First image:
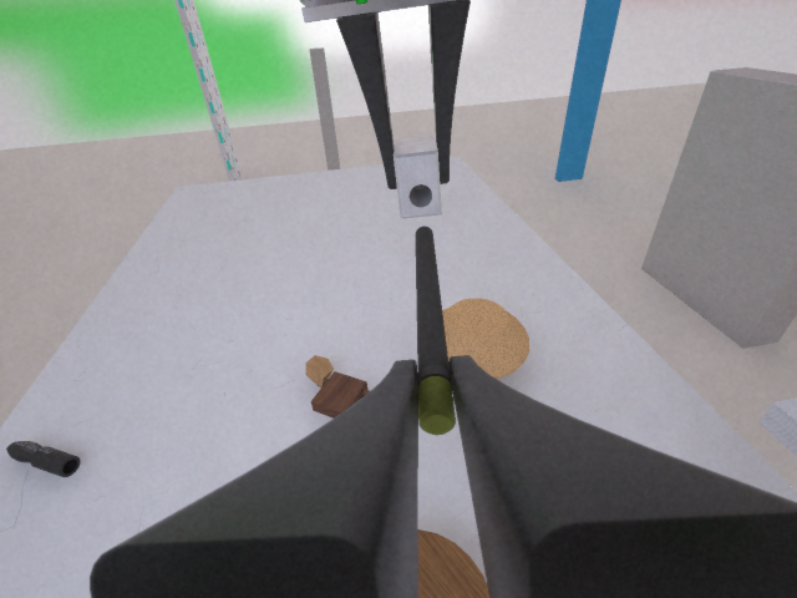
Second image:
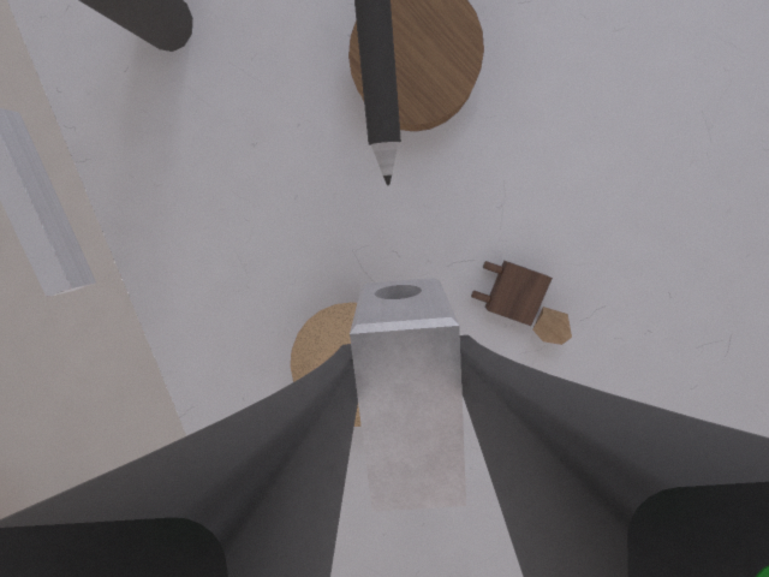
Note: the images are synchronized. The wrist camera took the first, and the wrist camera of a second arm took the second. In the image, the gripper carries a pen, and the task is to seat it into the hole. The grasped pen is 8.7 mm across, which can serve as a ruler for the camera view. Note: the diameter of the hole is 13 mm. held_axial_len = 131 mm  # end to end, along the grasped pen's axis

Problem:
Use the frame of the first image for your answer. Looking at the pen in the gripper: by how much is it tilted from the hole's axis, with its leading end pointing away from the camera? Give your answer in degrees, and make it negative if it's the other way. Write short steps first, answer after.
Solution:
If it were straight, the pen would be seen about 20° from end-on
It's seen about 20° from end-on
Its tail end leans 20 - 20 = 0°
=> 0
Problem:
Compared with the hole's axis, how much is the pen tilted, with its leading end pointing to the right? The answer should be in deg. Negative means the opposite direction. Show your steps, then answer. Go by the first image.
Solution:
Leading end at (423, 226)
50 mm back along its center line: (426, 270)
If it were straight, that would be at (426, 270)
The difference has a component of 0.1 px to the right
At about 2.47 px/mm, that's 0.1 / 2.47 = 0.0 mm
Its tail end leans asin(0.0 / 50) = 0° that way
=> 0
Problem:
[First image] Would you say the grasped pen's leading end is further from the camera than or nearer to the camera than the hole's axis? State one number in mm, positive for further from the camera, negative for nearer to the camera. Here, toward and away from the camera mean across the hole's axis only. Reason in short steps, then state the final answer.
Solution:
The first image: leading end at (423, 226), hole at (420, 196)
The second image: leading end at (388, 185), hole at (397, 291)
Let g be the gap along the axis, d the offset away from the first image's camera, and s the offset to the right in the first image
s ≈ 0.4 mm
In the first image it looks 15.3 mm out along the axis: 0.28 g + 0.96 d = 15.3
In the second image it looks 29.1 mm out along the axis: 0.95 g + 0.3 d + 0.01 s = 29.1
Solving: g = 28.2 mm, d = 7.7 mm
=> 7.7
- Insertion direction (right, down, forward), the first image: [0.03, -0.51, 0.86]
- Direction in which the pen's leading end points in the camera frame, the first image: [0.03, -0.51, 0.86]
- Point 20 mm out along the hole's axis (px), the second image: (391, 218)
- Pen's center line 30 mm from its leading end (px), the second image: (377, 62)
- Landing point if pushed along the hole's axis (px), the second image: (396, 283)
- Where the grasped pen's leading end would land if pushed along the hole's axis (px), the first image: (422, 209)
